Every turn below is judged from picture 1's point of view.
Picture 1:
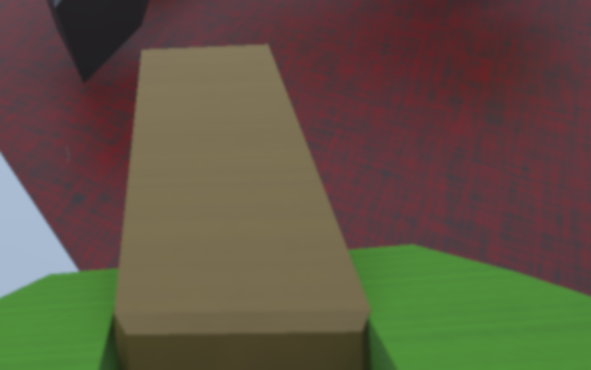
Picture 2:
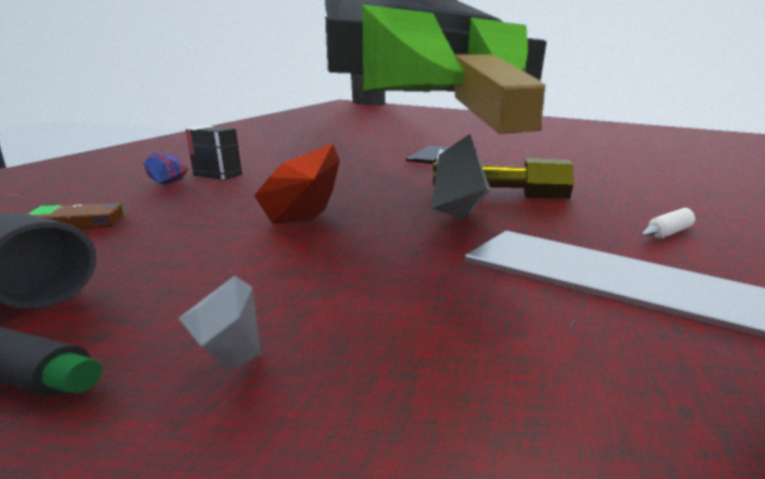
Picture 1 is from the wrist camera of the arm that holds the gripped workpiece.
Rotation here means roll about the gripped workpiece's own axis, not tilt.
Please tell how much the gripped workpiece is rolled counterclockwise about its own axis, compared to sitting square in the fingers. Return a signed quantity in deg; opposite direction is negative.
-4
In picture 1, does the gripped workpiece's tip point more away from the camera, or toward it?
Away
